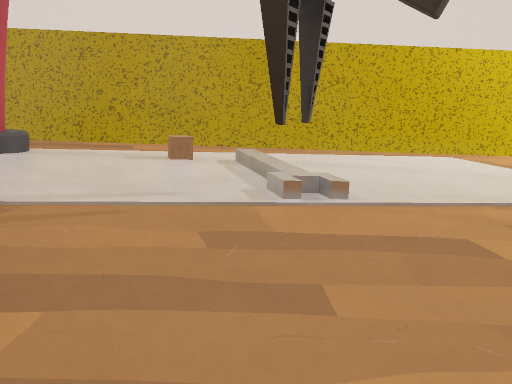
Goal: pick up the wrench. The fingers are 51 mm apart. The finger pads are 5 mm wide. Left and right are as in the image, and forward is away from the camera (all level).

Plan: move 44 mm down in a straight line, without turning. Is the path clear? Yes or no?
No
